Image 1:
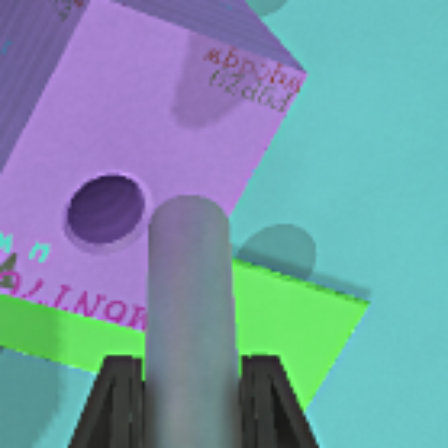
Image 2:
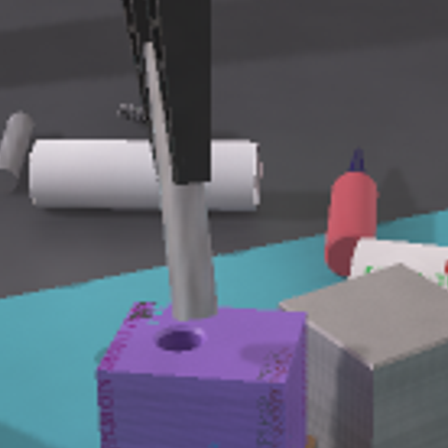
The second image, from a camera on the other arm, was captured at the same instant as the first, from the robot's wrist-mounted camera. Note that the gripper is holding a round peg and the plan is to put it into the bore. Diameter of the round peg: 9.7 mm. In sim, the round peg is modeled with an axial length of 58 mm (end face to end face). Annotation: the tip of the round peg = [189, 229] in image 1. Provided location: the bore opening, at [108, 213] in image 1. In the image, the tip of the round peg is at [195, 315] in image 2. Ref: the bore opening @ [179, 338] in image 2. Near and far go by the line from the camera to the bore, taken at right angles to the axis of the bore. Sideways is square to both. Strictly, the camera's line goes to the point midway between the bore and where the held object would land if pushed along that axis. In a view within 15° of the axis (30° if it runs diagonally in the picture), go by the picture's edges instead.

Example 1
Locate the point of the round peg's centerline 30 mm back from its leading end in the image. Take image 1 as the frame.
[192, 396]
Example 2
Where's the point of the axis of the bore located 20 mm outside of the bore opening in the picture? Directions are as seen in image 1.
[158, 309]
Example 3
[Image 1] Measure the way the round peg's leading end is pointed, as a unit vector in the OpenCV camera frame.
[0.03, -0.34, 0.94]
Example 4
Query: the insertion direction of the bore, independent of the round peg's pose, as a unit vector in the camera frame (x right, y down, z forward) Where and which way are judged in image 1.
[-0.28, -0.34, 0.90]
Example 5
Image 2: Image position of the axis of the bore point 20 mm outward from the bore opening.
[176, 254]
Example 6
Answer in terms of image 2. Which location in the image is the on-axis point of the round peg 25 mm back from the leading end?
[183, 198]
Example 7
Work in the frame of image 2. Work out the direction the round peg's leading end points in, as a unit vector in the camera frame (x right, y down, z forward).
[0.10, 0.99, 0.02]
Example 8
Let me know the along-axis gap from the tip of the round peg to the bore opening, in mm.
9 mm
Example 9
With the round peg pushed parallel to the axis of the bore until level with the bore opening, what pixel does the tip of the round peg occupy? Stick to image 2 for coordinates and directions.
[197, 352]
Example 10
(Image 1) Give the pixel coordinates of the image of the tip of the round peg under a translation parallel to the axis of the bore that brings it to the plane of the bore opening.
[166, 191]
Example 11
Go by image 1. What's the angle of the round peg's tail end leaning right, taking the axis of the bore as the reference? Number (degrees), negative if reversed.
-16.4
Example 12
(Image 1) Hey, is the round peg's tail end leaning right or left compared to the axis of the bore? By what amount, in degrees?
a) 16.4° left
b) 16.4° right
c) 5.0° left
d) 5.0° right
a
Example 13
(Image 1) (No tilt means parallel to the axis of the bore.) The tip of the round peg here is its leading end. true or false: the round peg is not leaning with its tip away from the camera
false
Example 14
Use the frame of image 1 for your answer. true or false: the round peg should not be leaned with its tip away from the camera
true
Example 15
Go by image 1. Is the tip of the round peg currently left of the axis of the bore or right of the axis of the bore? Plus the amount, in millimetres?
right, 8 mm
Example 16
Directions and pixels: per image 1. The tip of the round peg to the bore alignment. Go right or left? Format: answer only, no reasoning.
left
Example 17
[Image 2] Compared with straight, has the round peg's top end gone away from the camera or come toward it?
Away
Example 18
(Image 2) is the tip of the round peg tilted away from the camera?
no
